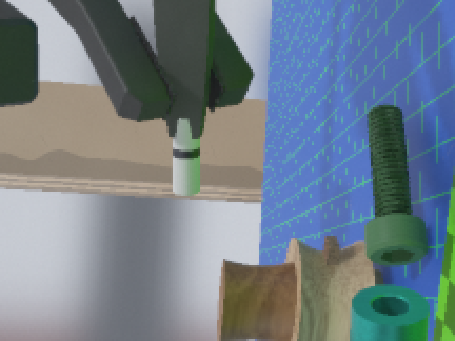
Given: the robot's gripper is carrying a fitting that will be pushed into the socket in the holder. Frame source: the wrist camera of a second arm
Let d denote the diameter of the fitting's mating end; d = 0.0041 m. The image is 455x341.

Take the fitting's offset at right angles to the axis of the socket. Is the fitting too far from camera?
Yes
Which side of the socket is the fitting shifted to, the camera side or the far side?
The far side, 33.0 mm.
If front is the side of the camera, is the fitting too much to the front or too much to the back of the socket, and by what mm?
Too much to the back, 33.0 mm.
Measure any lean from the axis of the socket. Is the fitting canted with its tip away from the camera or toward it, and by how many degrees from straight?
Tip toward the camera, 3.3°
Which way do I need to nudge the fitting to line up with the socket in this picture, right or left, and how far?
Right, 26.5 mm
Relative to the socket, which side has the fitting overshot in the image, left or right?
Left
